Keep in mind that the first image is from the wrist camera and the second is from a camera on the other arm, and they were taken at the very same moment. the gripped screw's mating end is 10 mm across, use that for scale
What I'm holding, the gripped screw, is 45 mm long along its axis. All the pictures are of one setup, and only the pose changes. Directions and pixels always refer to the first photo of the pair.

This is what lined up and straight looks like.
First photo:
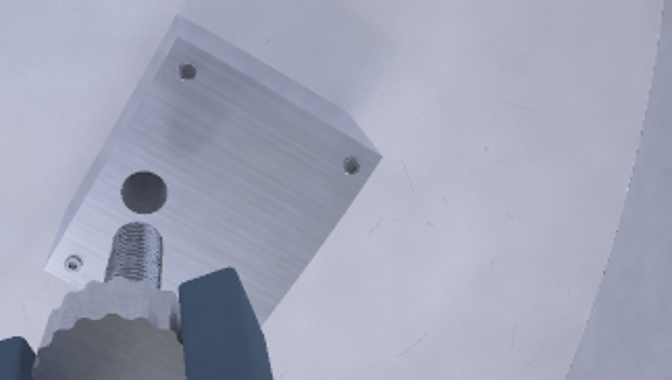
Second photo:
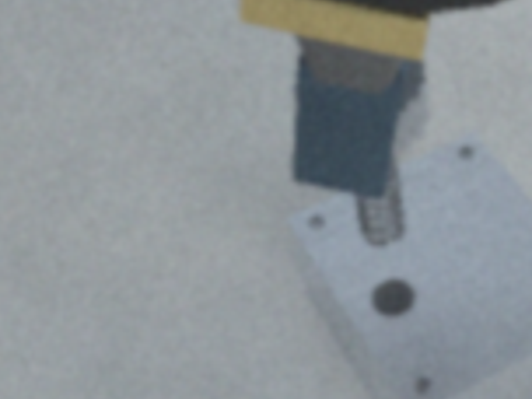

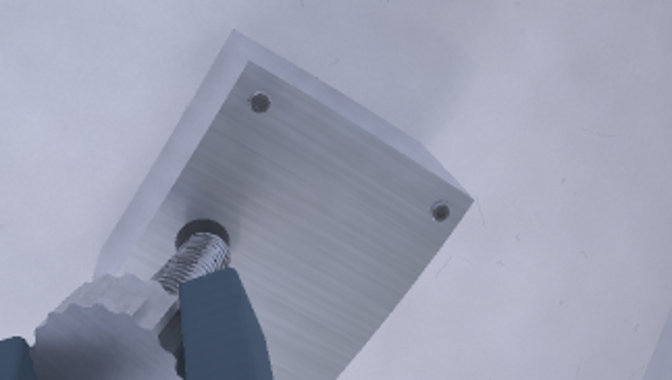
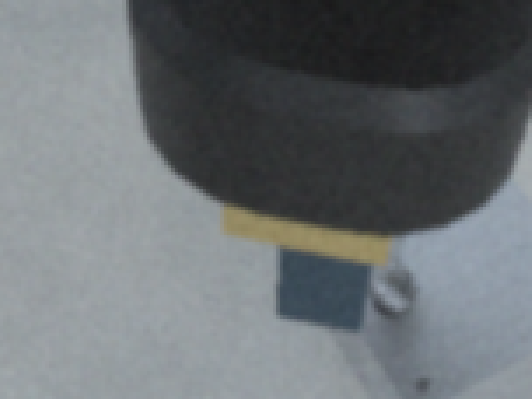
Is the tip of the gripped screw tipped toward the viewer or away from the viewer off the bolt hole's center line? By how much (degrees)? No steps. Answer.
away, 5°
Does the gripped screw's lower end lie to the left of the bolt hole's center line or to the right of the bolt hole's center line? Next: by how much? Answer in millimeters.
right, 1 mm
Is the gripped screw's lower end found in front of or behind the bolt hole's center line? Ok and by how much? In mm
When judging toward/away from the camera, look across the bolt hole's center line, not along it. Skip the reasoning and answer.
behind, 1 mm
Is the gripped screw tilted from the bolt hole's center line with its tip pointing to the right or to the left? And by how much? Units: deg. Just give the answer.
right, 19°

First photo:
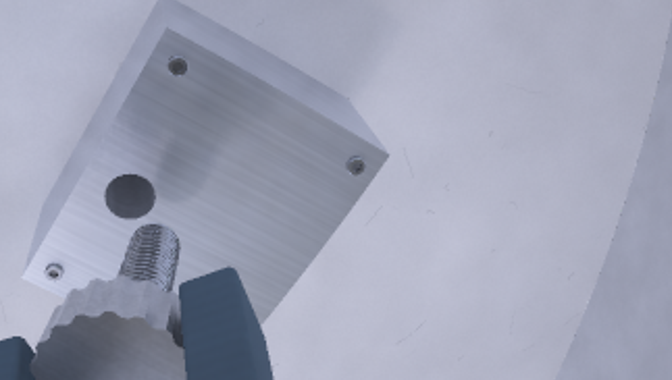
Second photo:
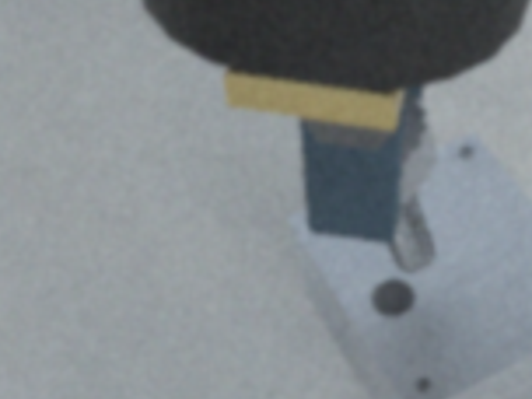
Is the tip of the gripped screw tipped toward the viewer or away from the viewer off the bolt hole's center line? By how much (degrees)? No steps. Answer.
away, 5°
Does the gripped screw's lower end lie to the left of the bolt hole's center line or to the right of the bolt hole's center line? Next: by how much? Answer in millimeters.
right, 5 mm
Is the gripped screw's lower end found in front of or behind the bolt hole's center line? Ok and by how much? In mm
behind, 4 mm
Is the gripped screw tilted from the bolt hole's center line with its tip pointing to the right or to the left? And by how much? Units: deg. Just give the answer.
right, 7°

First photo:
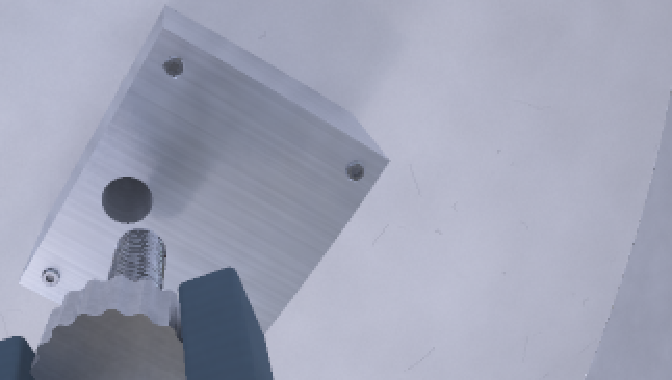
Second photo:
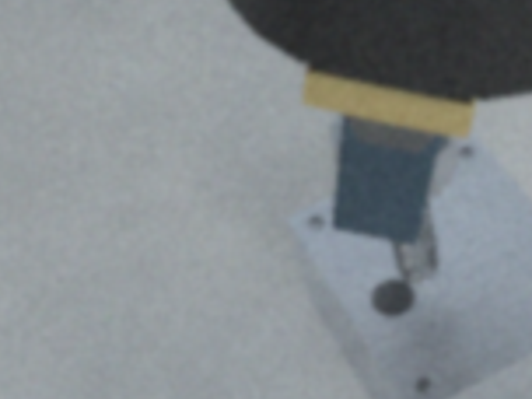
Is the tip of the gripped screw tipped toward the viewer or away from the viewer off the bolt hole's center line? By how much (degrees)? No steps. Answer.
away, 2°
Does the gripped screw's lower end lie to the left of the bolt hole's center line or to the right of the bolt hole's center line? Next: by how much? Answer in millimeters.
right, 4 mm
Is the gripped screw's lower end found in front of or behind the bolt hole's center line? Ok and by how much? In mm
behind, 5 mm
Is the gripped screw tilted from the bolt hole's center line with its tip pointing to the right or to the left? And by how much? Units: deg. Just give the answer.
right, 1°

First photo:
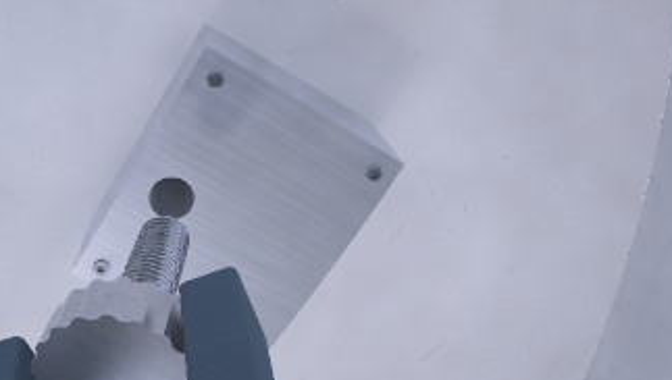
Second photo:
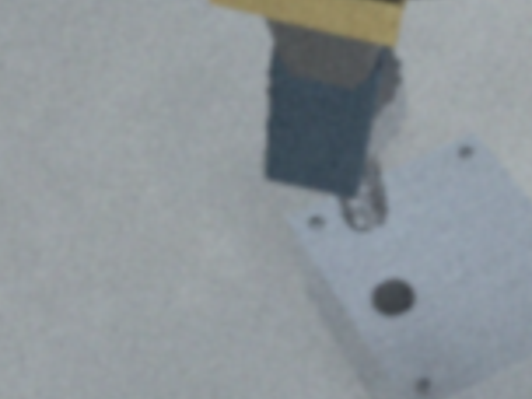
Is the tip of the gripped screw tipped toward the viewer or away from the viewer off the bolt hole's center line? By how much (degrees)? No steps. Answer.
toward, 3°
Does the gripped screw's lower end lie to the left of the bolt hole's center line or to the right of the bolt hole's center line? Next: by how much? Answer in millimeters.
left, 1 mm
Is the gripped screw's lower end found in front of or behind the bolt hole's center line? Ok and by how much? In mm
in front, 4 mm
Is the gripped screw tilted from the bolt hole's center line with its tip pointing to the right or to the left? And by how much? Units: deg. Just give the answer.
right, 6°

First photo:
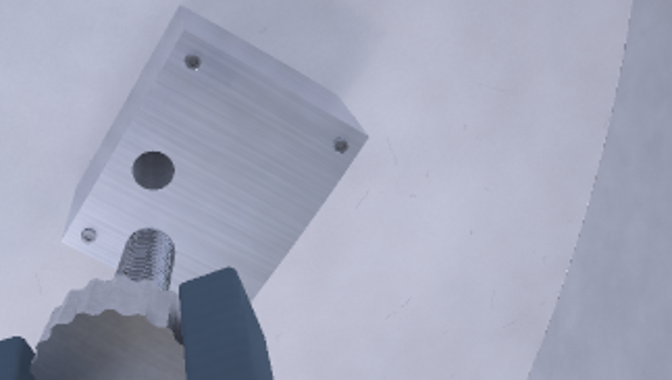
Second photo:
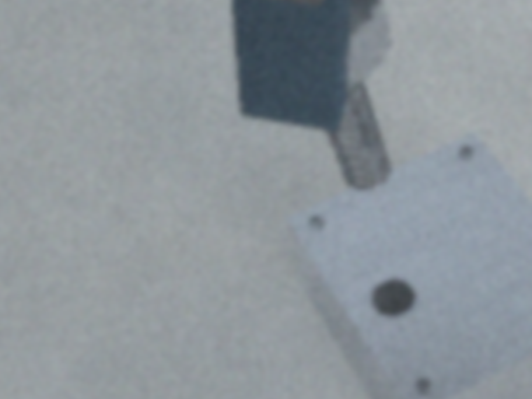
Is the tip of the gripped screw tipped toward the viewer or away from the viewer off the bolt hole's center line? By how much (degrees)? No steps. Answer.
away, 5°
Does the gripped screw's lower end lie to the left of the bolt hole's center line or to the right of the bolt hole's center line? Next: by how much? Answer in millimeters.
0 mm
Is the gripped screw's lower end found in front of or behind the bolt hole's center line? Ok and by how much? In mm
in front, 2 mm
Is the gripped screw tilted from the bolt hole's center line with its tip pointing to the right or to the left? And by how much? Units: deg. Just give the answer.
right, 5°
